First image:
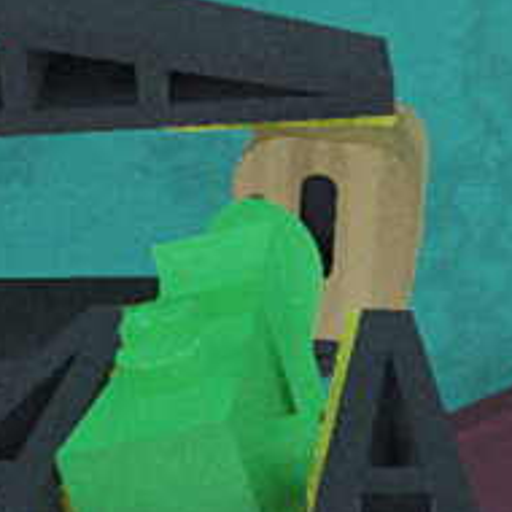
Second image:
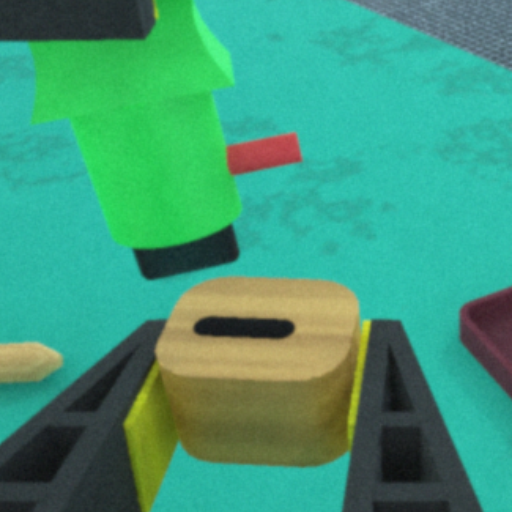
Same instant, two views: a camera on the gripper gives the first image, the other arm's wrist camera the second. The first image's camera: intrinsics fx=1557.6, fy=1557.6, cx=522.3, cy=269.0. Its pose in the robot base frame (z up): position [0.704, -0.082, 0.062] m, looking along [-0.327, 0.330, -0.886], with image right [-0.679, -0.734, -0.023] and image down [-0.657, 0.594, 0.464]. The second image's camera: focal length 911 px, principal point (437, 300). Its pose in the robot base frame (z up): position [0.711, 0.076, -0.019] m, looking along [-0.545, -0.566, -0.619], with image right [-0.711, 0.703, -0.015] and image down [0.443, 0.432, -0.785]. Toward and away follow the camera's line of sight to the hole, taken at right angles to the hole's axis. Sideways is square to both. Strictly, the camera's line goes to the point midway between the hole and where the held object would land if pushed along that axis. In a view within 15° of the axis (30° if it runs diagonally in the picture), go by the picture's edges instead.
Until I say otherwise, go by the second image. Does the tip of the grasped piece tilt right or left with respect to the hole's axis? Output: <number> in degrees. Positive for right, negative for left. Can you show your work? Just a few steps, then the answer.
Tip at (192, 266)
20 mm back along its center line: (143, 112)
If it were straight, that would be at (158, 117)
The difference has a component of 13.9 px left
At about 9.54 px/mm, that's 13.9 / 9.54 = 1.5 mm
Its rear end leans asin(1.5 / 20) = 4° that way, so its tip points right
So: +4
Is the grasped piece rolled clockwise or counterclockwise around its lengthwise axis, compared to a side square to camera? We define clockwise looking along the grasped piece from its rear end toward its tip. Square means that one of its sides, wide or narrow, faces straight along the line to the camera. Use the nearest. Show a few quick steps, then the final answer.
Across its tip, its midline runs from (145, 276) to (238, 256)
Square to the camera, that would run from (145, 279) to (237, 254)
So it's rolled about 7° clockwise
So: Clockwise
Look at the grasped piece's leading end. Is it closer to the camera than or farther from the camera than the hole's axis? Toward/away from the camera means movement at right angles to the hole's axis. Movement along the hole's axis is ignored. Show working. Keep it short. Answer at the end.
The second image: tip at (192, 266), hole at (244, 327)
The first image: tip at (268, 245), hole at (317, 228)
Let g be the gap along the axis, d the offset away from the second image's camera, and s the offset to the right in the second image
s ≈ -4.8 mm
In the second image it looks 8.4 mm out along the axis: 0.78 g + 0.62 d + 0.02 s = 8.4
In the first image it looks 3.2 mm out along the axis: 0.46 g - 0.51 d + 0.73 s = 3.2
Solving: g = 12.4 mm, d = -1.9 mm
So: Closer
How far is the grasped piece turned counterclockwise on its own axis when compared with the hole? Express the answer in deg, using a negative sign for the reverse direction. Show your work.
Across its tip, its midline runs from (145, 276) to (238, 256)
Matched to the hole, that would run from (148, 269) to (236, 264)
So it's rolled about 18° counterclockwise
So: +18
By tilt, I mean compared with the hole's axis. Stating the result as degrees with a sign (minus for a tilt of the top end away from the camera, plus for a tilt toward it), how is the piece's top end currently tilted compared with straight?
-6°
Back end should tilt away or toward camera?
toward
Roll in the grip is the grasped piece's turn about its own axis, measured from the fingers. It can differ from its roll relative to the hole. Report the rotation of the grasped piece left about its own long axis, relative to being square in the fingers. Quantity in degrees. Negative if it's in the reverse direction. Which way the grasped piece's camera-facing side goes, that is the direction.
-13
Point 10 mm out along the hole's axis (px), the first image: (304, 269)
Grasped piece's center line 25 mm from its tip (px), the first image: (241, 345)
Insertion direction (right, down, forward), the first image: [0.02, -0.47, 0.88]
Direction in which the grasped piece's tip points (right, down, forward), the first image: [-0.05, -0.38, 0.92]
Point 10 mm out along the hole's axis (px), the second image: (232, 266)
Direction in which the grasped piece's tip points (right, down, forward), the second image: [0.11, 0.82, 0.56]
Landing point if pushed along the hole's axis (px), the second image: (209, 343)
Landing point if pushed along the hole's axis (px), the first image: (287, 195)
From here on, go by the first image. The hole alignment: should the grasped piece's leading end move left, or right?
Right
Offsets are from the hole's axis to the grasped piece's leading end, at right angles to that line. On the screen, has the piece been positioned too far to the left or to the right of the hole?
It has been positioned too far to the left.
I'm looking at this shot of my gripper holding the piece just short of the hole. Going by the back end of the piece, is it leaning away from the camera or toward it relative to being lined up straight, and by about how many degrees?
Toward the camera, 7°
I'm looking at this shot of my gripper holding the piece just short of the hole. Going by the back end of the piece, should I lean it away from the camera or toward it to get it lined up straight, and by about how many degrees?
Away from the camera, 7°
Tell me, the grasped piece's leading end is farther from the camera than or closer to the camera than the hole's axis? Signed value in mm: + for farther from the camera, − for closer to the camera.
-2.7
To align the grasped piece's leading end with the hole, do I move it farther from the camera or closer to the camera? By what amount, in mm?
2.7 mm farther
